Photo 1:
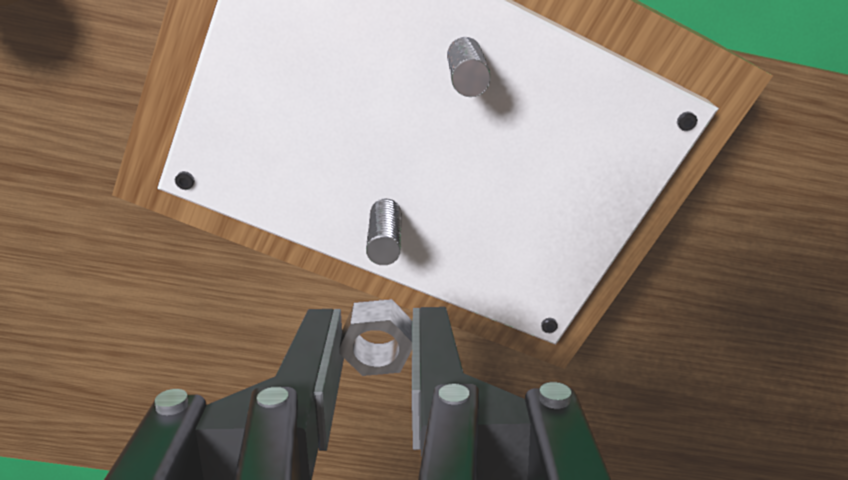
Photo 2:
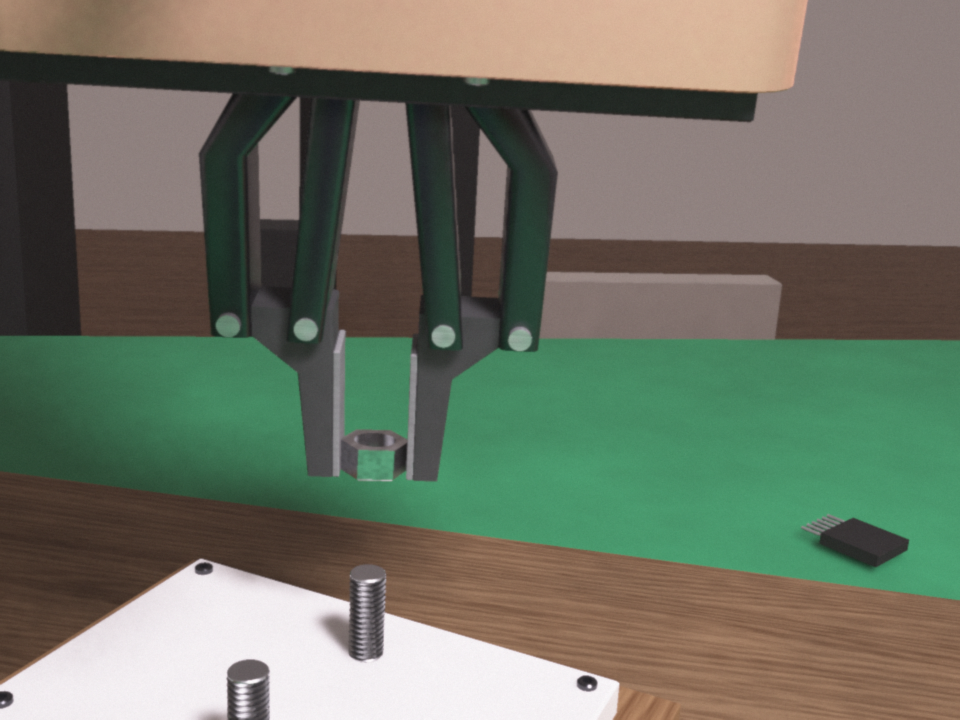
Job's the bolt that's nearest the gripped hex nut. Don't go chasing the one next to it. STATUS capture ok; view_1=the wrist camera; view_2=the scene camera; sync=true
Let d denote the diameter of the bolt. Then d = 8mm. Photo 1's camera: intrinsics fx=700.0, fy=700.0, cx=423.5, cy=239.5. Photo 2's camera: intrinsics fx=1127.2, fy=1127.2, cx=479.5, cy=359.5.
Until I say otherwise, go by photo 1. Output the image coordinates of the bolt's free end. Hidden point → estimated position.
(383, 251)

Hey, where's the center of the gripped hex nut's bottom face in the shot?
(378, 326)

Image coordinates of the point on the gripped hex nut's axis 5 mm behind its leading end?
(376, 342)

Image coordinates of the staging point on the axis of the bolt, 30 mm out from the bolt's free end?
(377, 330)

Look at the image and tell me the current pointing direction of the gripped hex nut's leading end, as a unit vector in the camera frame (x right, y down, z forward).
[0.01, -0.50, 0.86]

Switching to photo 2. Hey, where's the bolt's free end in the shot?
(367, 572)

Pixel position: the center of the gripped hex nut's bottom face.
(373, 469)

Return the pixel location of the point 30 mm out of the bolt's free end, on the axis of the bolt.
(371, 442)

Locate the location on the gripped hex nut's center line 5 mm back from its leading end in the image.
(374, 447)

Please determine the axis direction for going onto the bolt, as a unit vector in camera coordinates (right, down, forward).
[-0.05, 0.95, 0.30]

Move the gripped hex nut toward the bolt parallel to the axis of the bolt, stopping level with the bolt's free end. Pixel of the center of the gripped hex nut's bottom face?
(371, 561)

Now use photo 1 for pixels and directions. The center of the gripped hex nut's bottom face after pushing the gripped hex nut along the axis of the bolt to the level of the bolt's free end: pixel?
(382, 270)

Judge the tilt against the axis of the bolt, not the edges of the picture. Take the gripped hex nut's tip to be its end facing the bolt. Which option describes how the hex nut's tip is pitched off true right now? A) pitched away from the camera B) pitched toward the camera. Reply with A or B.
B

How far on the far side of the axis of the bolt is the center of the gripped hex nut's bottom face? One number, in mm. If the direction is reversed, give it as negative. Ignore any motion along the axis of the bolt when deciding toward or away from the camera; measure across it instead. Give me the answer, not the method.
+4.9

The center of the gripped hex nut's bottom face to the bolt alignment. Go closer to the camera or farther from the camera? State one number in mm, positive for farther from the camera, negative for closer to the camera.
-4.9

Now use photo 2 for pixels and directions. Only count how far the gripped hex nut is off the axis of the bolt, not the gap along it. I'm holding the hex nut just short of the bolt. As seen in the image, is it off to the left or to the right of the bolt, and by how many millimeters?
To the right, 0.7 mm
